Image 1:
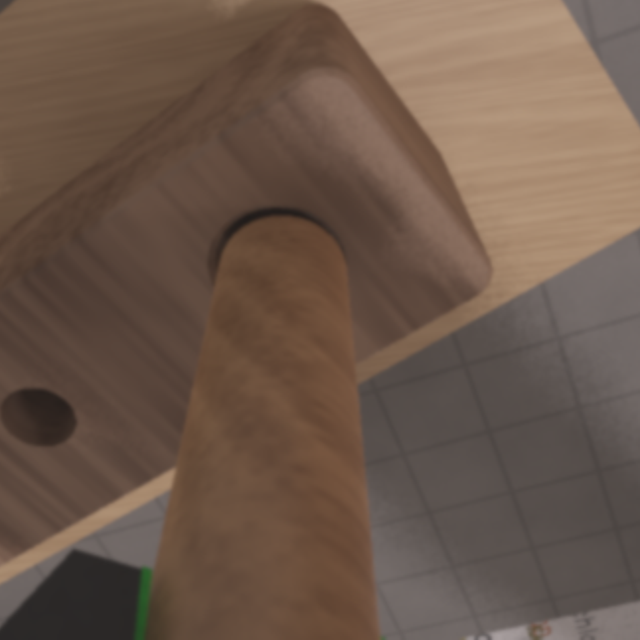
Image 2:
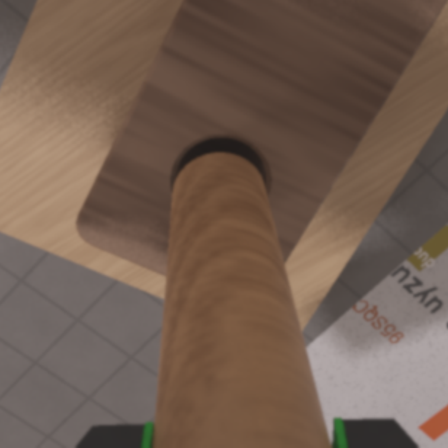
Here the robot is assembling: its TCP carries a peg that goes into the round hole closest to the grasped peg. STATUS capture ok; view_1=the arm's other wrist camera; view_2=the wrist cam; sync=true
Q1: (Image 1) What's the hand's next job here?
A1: Swing the peg's back end 2.3° farther from the camera, pivoting on its tip. Move the peg 1.1 mm left and 1.3 mm farther from the camera. Then push it straight in.
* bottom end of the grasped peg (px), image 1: (282, 272)
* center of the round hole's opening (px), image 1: (276, 266)
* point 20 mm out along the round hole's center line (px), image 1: (275, 333)
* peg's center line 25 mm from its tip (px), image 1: (277, 359)
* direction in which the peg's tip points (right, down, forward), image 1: [0.07, -0.38, 0.92]
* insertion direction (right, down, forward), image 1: [0.04, -0.42, 0.91]
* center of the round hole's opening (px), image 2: (221, 181)
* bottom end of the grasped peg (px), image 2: (219, 195)
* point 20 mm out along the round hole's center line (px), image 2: (221, 221)
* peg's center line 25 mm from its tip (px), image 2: (224, 254)
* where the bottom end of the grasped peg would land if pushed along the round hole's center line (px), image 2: (219, 187)
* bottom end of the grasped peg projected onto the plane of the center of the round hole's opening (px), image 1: (282, 260)
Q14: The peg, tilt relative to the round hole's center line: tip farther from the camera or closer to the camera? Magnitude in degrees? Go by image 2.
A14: 1.5° closer
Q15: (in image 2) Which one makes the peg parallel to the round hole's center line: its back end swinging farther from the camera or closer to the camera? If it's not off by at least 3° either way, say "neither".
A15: neither
